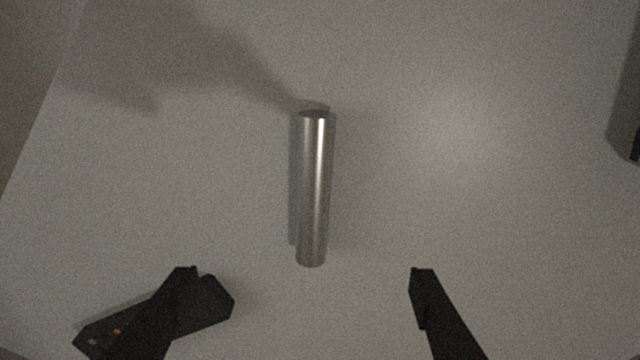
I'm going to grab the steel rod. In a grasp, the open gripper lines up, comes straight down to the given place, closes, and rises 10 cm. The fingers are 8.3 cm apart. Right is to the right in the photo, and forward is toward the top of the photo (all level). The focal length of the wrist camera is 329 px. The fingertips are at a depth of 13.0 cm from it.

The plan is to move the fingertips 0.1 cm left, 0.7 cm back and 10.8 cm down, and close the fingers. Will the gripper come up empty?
Yes

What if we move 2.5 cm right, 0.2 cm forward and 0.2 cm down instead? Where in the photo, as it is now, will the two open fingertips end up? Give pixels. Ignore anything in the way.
[263, 271] and [473, 272]

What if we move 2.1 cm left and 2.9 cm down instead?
[176, 235] and [350, 236]

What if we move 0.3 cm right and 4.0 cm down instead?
[232, 223] and [397, 224]

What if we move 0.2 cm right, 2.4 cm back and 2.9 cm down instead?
[230, 274] and [394, 275]
